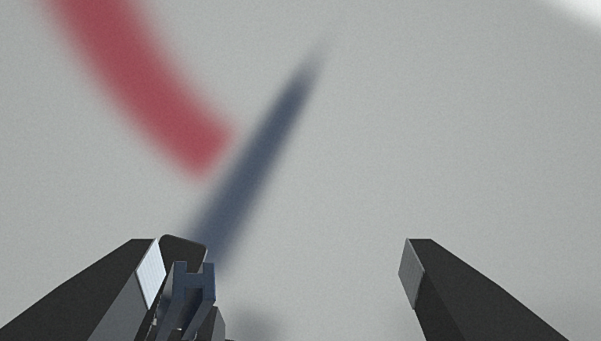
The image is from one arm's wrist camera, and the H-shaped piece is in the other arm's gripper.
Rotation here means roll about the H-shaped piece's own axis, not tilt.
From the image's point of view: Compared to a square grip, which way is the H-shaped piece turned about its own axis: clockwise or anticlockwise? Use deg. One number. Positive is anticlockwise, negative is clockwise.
13.2
